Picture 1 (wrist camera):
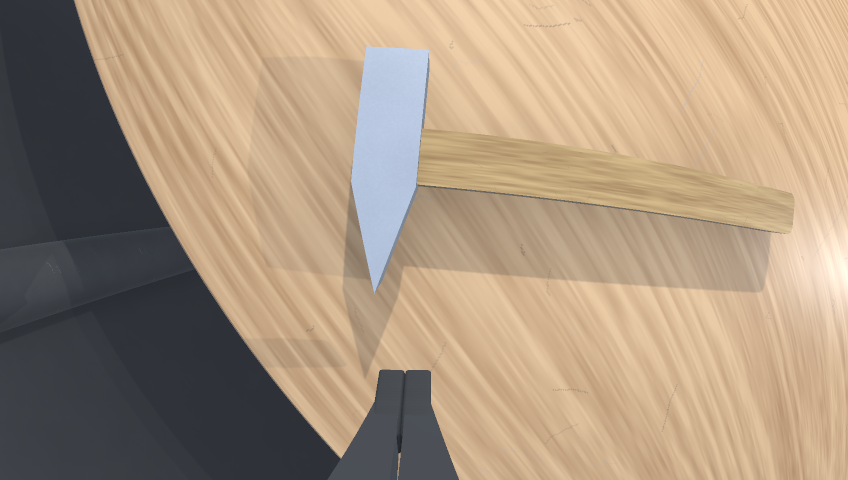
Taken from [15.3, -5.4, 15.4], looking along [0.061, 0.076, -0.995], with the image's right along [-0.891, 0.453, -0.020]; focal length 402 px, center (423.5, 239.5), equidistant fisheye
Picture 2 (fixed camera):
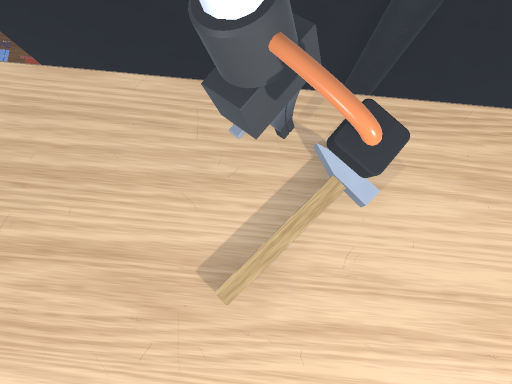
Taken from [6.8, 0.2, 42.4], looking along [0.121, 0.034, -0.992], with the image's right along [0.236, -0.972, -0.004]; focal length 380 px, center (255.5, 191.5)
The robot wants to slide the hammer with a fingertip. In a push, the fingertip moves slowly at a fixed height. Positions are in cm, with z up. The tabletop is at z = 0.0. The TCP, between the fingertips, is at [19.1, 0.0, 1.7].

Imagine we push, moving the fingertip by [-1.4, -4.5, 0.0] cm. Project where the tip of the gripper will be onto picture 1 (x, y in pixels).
[382, 256]

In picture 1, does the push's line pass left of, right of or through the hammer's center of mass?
Left of it

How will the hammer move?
It slides, and turns clockwise by about 10° (seen from above).

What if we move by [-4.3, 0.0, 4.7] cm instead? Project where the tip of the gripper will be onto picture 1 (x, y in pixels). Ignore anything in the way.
[546, 388]

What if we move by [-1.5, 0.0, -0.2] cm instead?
[441, 362]
